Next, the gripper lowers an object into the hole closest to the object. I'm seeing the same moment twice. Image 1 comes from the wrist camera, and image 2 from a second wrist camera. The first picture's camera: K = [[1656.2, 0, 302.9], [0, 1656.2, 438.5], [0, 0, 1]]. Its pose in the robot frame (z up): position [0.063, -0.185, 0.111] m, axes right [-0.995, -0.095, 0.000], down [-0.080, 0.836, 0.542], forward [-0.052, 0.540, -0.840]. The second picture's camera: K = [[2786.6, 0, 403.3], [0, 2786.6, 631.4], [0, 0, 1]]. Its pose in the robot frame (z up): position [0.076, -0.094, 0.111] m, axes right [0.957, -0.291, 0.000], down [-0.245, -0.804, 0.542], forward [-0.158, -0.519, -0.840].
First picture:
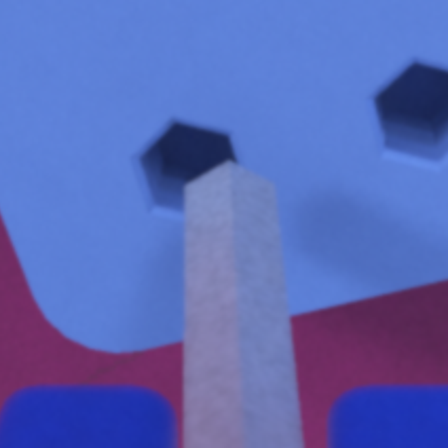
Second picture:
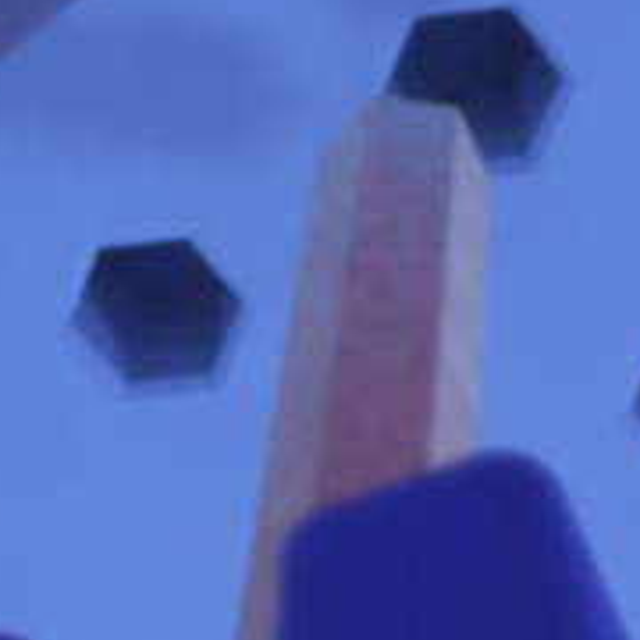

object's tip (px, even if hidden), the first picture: (230, 205)
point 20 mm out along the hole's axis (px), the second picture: (483, 306)
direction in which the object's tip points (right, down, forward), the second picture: [0.05, -0.57, 0.82]
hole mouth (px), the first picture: (191, 174)
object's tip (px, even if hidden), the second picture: (404, 166)
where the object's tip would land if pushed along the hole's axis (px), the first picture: (233, 175)
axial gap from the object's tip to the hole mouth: 5 mm
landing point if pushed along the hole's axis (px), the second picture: (404, 116)
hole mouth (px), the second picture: (471, 92)
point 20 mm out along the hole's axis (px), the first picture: (172, 307)

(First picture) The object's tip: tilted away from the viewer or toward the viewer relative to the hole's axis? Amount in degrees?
away, 1.2°

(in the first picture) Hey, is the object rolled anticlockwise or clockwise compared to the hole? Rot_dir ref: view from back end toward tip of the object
clockwise

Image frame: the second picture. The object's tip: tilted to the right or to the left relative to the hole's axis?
right

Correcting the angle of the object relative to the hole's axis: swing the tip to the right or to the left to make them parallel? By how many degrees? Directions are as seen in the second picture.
left, 2.8°
